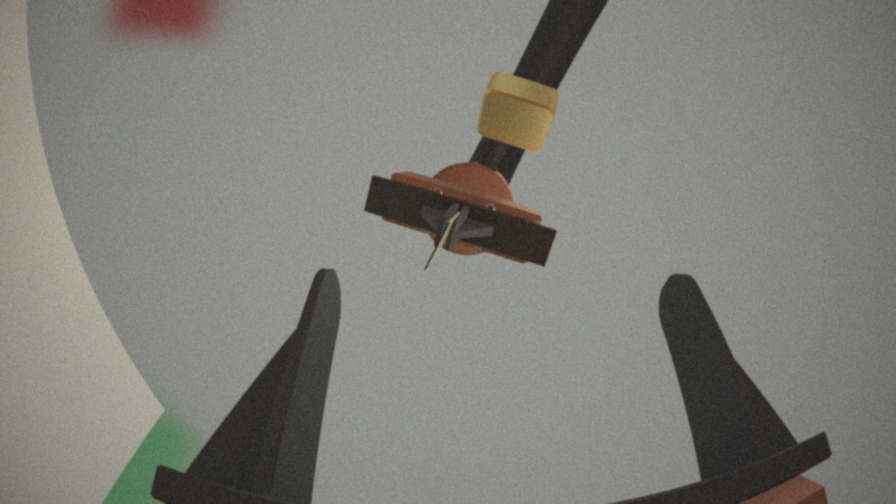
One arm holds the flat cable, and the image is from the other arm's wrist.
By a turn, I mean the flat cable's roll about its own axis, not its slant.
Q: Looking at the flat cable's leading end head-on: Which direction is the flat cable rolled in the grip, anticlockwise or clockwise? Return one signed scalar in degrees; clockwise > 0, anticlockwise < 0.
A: 12
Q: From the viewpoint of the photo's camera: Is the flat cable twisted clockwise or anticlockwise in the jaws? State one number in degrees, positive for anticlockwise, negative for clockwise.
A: -12
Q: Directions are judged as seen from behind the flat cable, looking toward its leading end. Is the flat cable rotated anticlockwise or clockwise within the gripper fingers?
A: Anticlockwise
